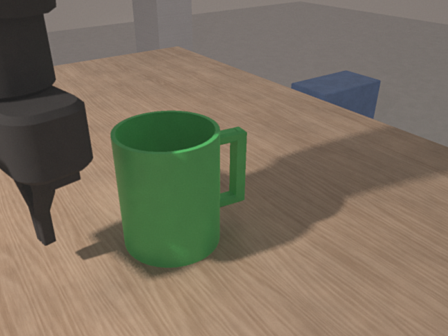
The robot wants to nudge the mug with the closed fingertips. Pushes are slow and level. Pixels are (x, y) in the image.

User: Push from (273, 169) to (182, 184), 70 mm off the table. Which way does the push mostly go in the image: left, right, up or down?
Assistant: left

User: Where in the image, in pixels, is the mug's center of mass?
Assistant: (176, 192)

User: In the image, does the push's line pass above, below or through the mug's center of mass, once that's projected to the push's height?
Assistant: Below it

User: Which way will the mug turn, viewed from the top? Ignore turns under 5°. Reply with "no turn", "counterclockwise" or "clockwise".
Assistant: clockwise
